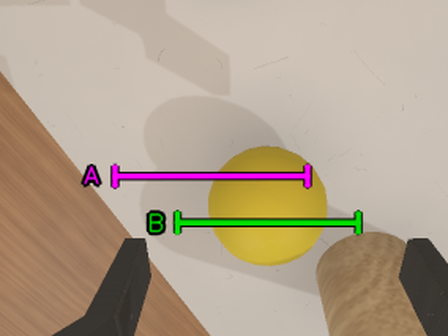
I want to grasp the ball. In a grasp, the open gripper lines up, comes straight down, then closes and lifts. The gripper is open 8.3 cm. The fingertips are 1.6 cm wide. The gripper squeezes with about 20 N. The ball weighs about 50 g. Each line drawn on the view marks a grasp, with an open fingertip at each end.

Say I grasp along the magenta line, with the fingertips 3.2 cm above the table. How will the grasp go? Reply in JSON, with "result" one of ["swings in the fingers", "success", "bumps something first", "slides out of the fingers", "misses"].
{"result": "bumps something first"}
